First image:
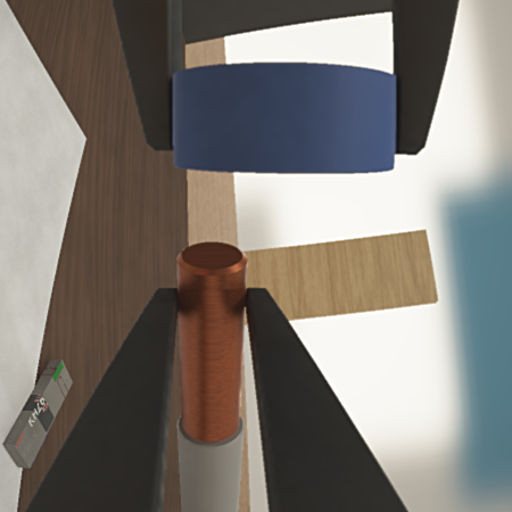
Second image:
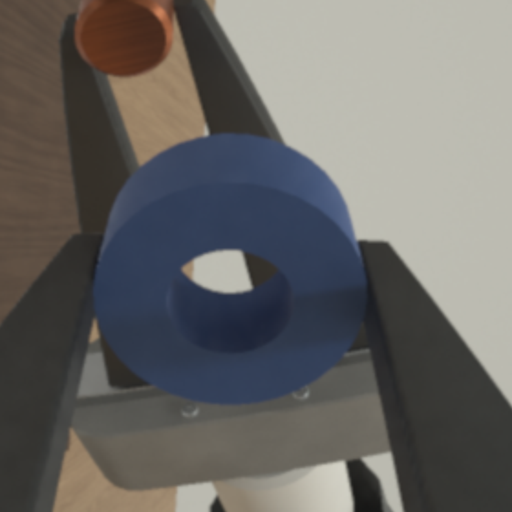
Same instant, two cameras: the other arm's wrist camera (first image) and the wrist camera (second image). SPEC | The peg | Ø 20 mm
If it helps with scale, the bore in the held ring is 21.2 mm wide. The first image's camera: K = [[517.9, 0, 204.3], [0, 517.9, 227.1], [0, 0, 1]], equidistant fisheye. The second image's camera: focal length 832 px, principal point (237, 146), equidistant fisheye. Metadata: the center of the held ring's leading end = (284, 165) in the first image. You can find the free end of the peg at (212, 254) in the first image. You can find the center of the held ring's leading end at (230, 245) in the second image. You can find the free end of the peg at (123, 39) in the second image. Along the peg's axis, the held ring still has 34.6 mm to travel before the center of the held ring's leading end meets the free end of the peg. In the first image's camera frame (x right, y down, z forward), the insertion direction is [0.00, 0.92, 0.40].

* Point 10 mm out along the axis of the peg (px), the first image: (212, 221)
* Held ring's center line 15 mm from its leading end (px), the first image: (284, 93)
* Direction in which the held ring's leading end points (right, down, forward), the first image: [0.01, 0.98, 0.19]
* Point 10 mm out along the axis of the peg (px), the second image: (120, 65)
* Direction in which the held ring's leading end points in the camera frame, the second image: [-0.01, -0.42, 0.91]
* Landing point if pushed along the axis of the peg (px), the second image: (222, 134)
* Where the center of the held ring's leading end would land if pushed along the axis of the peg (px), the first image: (274, 307)
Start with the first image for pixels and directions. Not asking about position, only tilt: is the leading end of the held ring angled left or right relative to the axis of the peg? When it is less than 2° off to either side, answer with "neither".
neither
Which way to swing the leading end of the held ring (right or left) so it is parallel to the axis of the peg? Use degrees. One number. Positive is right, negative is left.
-1
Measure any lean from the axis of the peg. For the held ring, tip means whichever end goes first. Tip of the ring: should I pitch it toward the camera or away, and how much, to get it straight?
Away, 13°
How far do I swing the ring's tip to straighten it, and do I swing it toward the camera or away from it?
13°, away from the camera
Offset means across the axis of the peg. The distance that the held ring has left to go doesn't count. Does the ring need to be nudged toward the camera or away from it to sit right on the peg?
Away from it
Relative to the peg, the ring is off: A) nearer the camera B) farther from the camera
A
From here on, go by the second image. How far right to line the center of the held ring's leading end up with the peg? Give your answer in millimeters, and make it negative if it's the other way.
-20.8
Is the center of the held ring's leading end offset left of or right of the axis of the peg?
Right
